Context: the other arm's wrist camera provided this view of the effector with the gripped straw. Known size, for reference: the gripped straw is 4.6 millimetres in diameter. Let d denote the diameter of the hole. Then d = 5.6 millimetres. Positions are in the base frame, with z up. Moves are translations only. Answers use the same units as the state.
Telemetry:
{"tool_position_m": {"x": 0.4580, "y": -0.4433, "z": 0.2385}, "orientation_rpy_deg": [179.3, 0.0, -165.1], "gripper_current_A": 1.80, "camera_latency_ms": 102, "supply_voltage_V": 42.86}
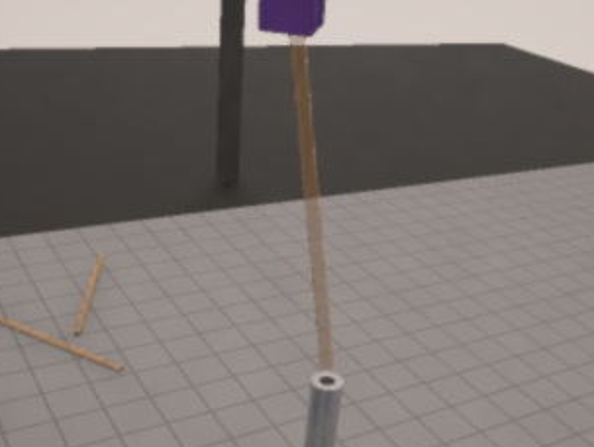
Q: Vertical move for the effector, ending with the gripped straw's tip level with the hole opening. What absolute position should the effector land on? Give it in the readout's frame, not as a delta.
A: {"x": 0.4580, "y": -0.4433, "z": 0.2319}
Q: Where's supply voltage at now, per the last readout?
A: 42.86 V
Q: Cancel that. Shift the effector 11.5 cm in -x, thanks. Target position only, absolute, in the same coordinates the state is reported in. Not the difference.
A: {"x": 0.3430, "y": -0.4433, "z": 0.2385}
